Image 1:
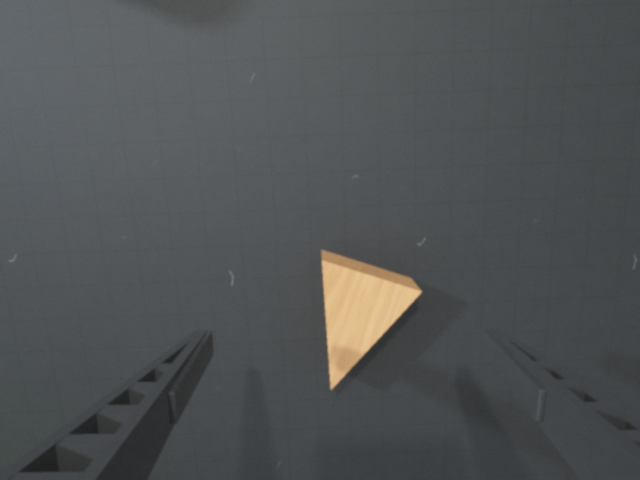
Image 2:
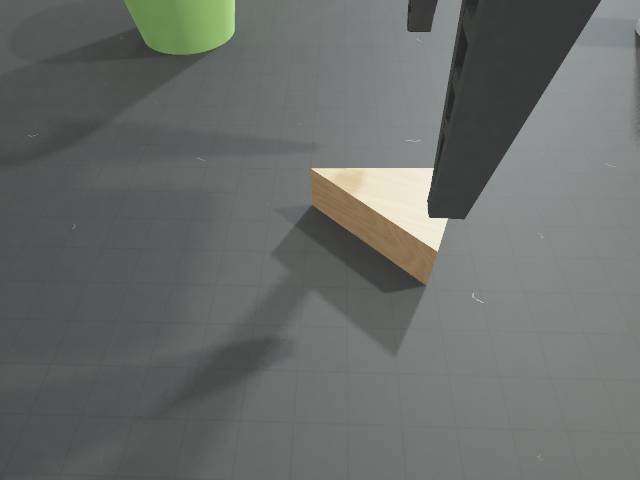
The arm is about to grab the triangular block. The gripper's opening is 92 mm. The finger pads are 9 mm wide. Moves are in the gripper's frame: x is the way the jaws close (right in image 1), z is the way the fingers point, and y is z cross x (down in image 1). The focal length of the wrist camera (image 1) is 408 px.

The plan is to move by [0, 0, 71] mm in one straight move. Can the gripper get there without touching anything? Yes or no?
No

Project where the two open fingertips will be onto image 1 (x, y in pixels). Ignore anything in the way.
[247, 281] and [425, 280]

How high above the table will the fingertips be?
-16 mm

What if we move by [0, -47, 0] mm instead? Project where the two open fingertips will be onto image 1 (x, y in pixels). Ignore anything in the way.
[205, 207] and [489, 206]

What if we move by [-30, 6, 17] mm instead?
[147, 337] and [384, 335]

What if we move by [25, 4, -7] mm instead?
[283, 361] and [561, 359]

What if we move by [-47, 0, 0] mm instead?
[76, 343] and [343, 341]

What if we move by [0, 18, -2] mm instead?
[214, 391] and [477, 390]

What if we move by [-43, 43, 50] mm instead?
[154, 379] and [344, 378]

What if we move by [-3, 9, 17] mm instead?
[218, 344] and [453, 343]

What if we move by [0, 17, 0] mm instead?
[215, 386] and [475, 385]
